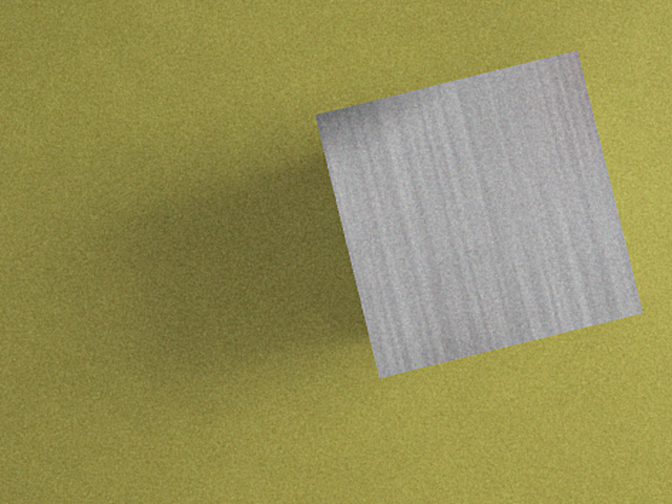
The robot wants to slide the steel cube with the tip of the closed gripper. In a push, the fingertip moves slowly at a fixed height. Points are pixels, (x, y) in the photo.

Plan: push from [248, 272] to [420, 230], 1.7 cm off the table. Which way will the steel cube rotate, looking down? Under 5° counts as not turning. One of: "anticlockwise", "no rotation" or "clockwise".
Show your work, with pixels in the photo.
In the photo, it goes mostly right.
The center of mass is at [480, 213].
The push's line passes through the center of mass.
Pushing right, through the center of mass, slides it with almost no turn.
Answer: no rotation
